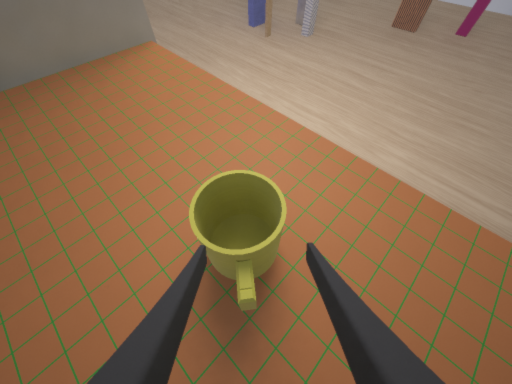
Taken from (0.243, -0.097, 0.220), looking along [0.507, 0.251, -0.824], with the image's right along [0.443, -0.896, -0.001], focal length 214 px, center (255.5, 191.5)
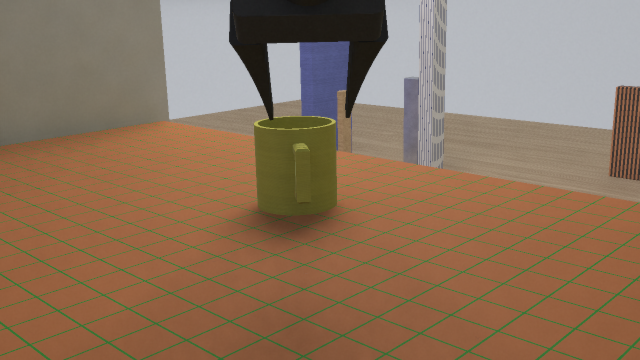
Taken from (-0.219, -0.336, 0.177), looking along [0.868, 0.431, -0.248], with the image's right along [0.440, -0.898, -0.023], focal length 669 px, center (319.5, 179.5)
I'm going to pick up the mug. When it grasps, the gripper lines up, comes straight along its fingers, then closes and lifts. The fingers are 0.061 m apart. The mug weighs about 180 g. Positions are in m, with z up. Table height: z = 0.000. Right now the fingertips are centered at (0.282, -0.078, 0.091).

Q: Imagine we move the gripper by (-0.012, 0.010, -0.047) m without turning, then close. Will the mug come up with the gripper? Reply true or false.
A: true

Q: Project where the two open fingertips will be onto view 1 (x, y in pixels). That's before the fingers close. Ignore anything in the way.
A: (198, 281) and (277, 279)

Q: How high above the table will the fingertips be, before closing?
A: 0.044 m

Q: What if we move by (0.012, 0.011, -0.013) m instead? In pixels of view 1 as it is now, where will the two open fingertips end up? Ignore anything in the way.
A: (206, 236) and (293, 234)
